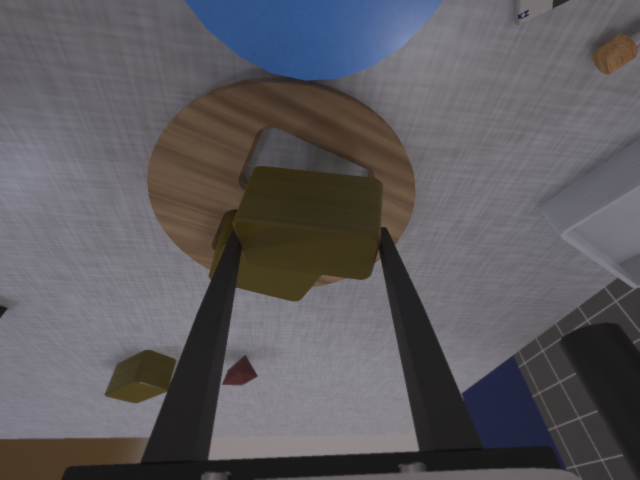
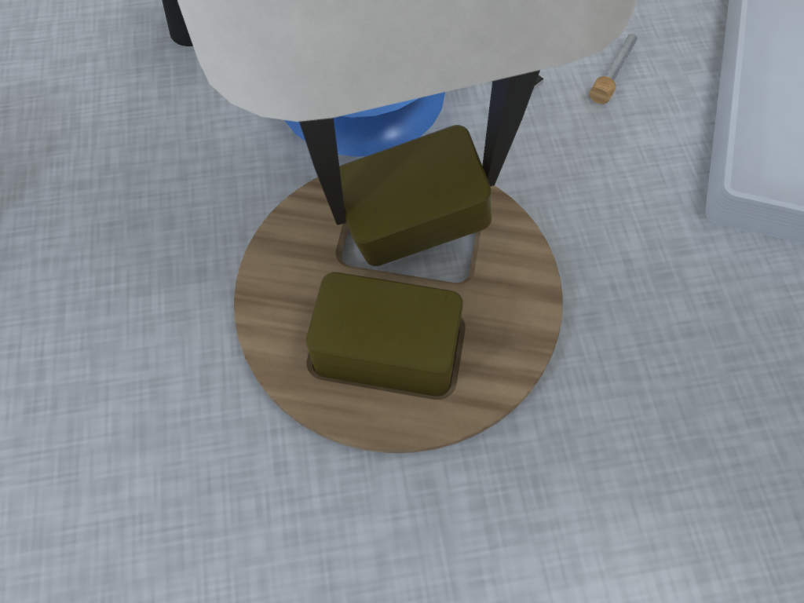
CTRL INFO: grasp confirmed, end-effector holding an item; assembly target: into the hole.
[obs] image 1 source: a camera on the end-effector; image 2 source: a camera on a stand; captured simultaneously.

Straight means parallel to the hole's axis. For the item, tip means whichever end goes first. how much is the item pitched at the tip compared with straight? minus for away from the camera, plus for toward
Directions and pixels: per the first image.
+9°
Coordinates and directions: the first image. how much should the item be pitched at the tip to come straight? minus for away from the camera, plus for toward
-9°
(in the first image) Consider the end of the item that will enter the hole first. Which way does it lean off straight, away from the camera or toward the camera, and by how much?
Toward the camera, 9°
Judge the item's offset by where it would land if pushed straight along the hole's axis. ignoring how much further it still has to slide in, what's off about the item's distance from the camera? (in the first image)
it's too close
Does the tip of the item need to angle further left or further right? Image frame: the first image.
Further left
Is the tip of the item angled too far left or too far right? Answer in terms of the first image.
Too far right
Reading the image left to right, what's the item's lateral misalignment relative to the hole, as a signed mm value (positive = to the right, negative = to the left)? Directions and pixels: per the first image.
+4.3 mm
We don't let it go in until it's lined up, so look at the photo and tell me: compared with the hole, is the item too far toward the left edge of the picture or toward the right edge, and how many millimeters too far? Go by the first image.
Toward the right edge, 4.3 mm
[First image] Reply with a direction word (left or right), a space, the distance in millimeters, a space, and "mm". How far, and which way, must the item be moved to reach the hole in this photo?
left 4.3 mm
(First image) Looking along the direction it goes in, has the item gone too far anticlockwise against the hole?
Yes
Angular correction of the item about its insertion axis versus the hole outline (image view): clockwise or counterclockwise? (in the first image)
clockwise
